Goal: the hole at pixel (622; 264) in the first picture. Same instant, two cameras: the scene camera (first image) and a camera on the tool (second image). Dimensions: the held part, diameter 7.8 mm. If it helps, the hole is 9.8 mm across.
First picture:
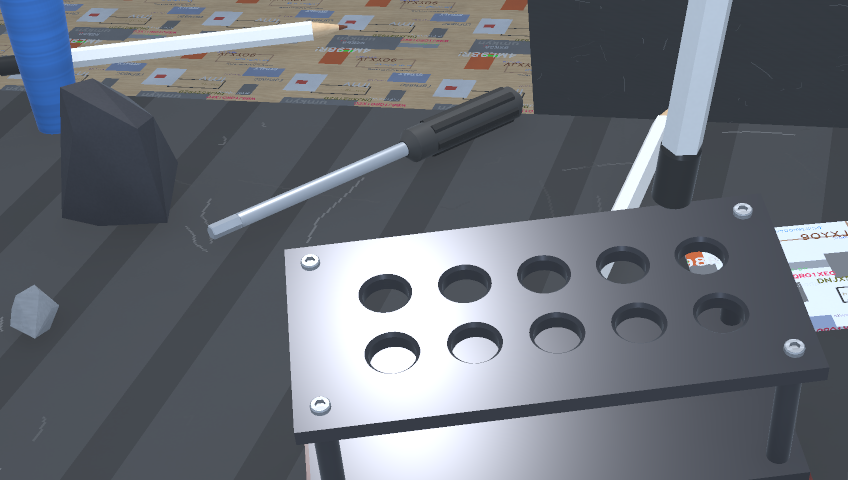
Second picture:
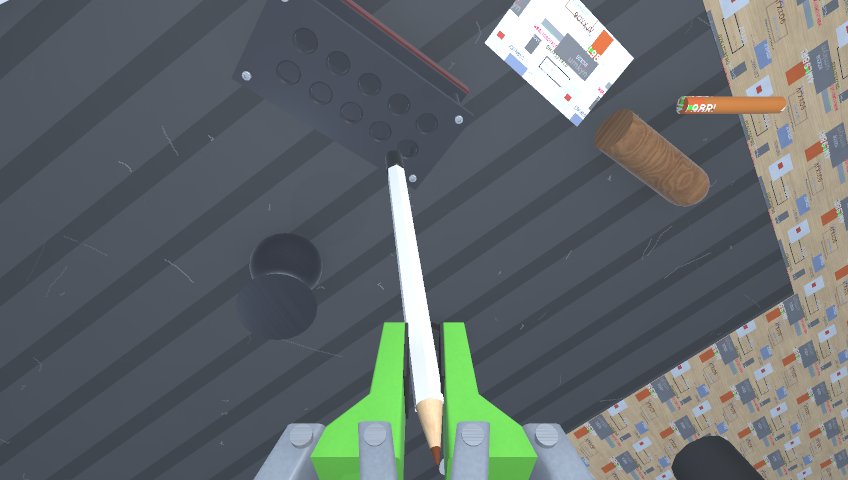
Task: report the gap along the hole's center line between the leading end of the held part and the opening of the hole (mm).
29.1 mm

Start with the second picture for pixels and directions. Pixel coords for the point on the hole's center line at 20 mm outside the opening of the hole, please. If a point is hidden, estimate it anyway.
[398, 120]

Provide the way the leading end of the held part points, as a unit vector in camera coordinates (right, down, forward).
[-0.12, -0.63, 0.77]

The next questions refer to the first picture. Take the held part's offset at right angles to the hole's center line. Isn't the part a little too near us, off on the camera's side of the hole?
Yes

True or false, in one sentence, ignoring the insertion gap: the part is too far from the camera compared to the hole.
False, it is not too far from the camera.

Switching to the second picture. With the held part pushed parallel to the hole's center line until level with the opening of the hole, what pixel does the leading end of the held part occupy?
[395, 131]

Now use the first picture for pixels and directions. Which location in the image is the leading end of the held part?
[670, 199]

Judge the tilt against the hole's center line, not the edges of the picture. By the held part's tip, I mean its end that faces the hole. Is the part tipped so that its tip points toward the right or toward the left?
Its tip points toward the left.

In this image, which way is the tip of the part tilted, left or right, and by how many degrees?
Left, 6 degrees

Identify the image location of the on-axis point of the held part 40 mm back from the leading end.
[705, 27]

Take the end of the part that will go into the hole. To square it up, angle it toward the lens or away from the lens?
Away from the lens

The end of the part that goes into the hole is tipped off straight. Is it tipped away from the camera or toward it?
toward

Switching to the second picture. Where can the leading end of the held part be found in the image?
[393, 156]

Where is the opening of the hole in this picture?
[398, 105]

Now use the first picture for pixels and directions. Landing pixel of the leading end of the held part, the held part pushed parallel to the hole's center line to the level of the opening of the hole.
[664, 303]

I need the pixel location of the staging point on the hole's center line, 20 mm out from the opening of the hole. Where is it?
[625, 195]

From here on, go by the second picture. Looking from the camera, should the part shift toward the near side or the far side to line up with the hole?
Near side

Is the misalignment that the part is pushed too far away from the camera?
Yes
